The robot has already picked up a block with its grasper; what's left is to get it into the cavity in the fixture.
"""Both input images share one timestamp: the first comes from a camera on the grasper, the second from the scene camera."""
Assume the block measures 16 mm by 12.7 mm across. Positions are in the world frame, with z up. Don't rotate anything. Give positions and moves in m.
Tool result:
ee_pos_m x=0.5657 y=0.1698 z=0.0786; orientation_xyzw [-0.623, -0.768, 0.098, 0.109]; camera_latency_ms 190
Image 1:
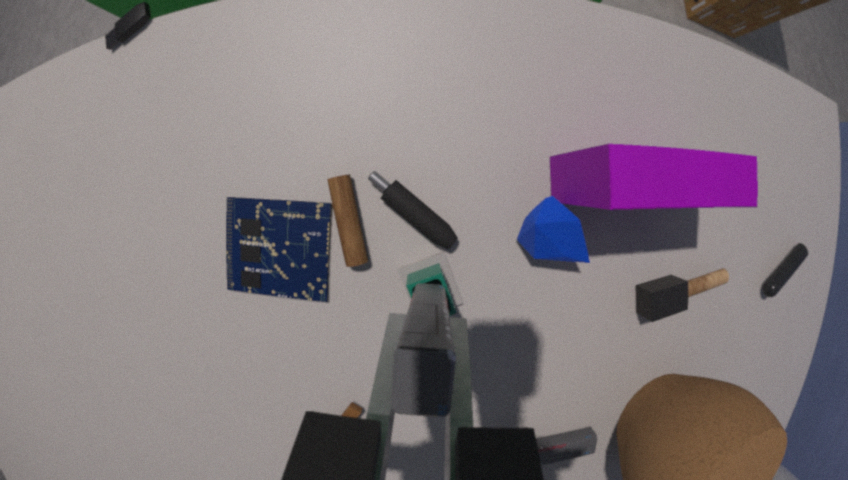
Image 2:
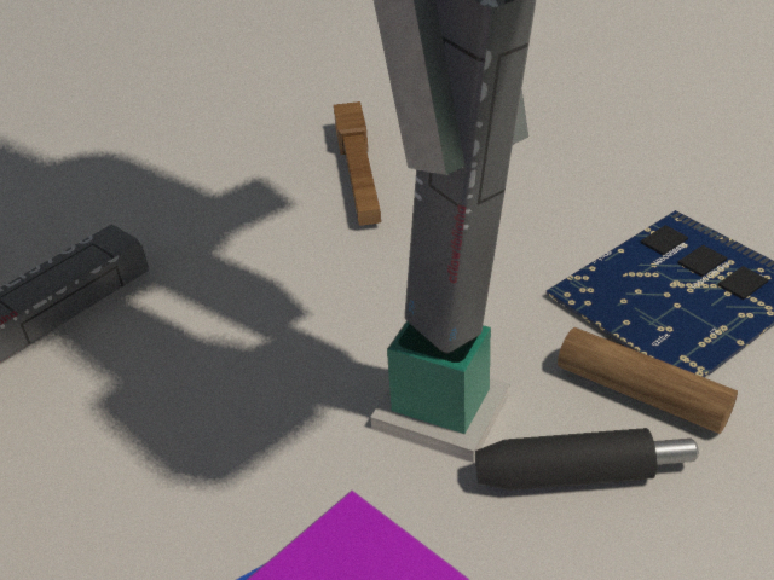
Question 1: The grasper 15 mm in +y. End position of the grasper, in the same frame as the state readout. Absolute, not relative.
x=0.5657 y=0.1848 z=0.0786
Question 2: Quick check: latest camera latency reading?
190 ms
